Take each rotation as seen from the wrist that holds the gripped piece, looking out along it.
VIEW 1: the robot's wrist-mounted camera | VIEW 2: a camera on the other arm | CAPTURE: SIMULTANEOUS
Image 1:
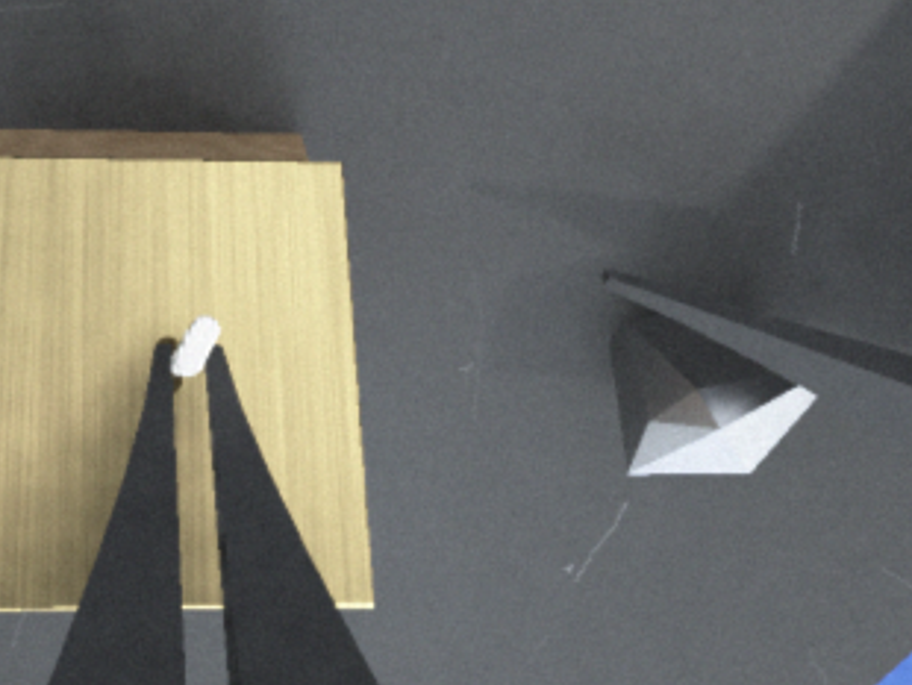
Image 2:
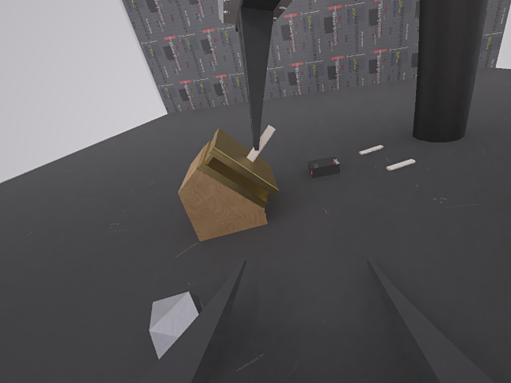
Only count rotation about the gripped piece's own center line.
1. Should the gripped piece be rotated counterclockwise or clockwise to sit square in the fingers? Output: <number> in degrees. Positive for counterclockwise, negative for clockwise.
29.0
